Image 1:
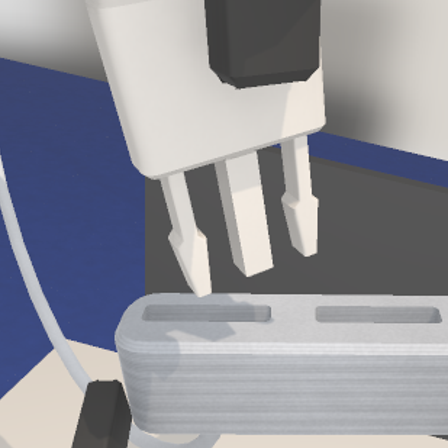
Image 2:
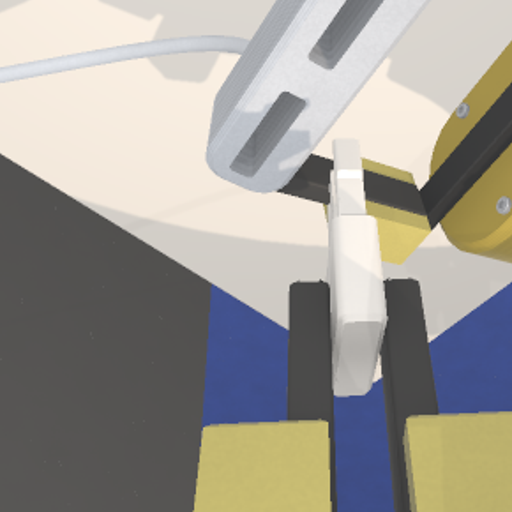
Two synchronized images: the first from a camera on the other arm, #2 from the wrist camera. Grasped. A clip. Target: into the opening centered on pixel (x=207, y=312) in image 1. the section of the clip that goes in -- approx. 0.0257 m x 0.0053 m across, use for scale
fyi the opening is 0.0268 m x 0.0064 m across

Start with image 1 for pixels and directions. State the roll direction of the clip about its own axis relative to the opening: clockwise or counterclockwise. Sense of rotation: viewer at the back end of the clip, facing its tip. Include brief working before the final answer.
Across its tip, its midline runs from (192, 290) to (310, 246)
Matched to the opening, that would run from (188, 272) to (319, 262)
So it's rolled about 29° counterclockwise
So: counterclockwise

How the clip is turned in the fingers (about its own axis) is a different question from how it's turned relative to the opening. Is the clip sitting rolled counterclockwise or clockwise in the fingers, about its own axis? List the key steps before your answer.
Across its tip, its midline runs from (192, 290) to (310, 246)
Square in the fingers, that would run from (194, 292) to (308, 244)
So it's rolled about 3° clockwise
So: clockwise

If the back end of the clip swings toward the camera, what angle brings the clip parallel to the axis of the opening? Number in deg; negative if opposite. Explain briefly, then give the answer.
If it were straight, the clip would be seen about 61° from end-on
It's seen about 57° from end-on
Its back end leans 61 - 57 = 4° toward the camera, so its tip points away from the camera
So: -4

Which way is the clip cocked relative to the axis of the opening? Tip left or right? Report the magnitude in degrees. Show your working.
Tip at (253, 267)
20 mm back along its center line: (235, 158)
If it were straight, that would be at (248, 153)
The difference has a component of 14.0 px left
At about 6.51 px/mm, that's 14.0 / 6.51 = 2.2 mm
Its back end leans asin(2.2 / 20) = 6° that way, so its tip points right
So: right, 6°

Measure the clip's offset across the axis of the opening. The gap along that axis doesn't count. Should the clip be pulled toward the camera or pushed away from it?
pushed

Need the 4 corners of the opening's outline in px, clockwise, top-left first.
(146, 304), (271, 305), (270, 322), (139, 320)

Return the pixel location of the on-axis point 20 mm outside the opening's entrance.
(198, 225)

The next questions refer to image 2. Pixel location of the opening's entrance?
(266, 136)

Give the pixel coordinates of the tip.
(342, 177)

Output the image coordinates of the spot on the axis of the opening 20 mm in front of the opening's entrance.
(263, 193)

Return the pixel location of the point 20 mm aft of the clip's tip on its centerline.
(347, 252)

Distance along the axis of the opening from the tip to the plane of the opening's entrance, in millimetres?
18.1 mm

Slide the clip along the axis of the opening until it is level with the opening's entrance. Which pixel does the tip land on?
(339, 126)

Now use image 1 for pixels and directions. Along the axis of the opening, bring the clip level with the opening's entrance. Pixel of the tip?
(257, 349)

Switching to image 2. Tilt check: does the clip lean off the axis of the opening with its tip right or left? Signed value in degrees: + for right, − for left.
-1
